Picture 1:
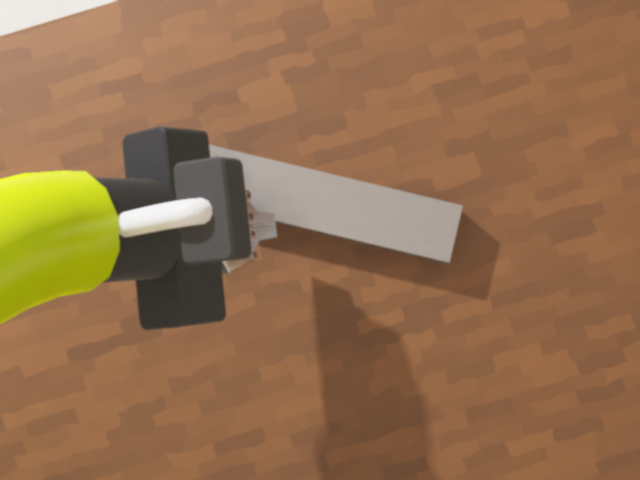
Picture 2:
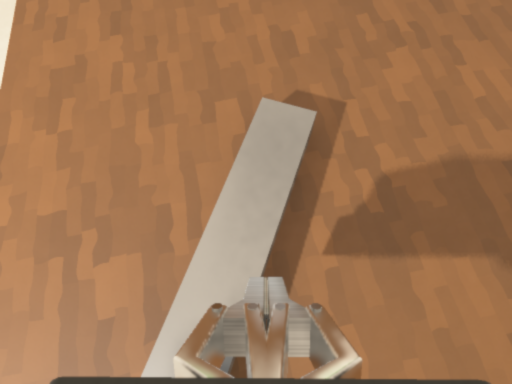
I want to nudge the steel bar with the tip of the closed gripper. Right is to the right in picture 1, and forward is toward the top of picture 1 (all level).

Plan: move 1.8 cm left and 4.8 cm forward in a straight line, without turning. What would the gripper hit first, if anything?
Nothing
